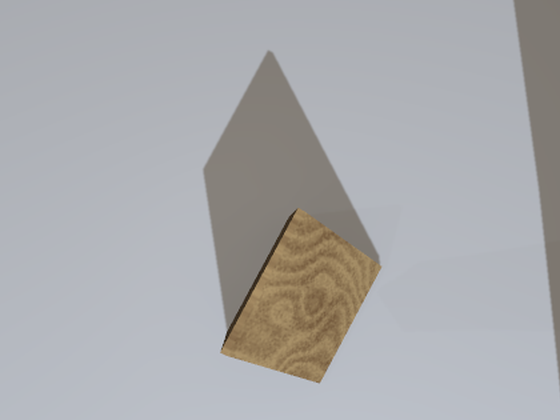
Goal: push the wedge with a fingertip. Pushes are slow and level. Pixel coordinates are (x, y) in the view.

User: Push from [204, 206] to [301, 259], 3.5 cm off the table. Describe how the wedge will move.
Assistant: It slides, and turns clockwise by about 30° (seen from above).
